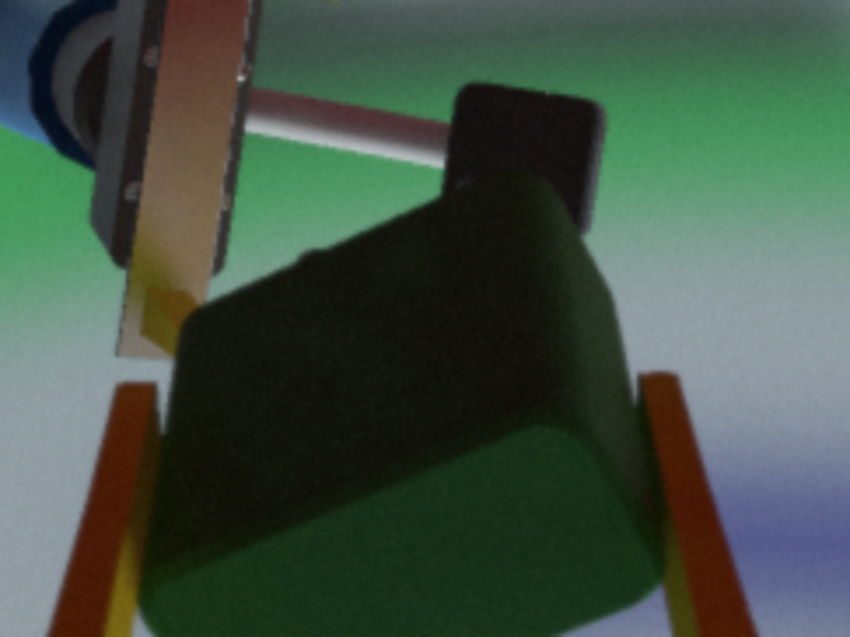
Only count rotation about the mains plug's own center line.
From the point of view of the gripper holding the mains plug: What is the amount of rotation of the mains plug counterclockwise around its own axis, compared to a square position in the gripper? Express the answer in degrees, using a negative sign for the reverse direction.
+27
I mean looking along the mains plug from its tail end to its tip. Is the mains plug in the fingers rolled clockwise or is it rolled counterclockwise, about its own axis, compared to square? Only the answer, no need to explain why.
counterclockwise
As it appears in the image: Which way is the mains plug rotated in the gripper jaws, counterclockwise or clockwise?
counterclockwise
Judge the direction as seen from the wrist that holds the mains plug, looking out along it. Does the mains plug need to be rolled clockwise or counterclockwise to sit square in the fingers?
clockwise
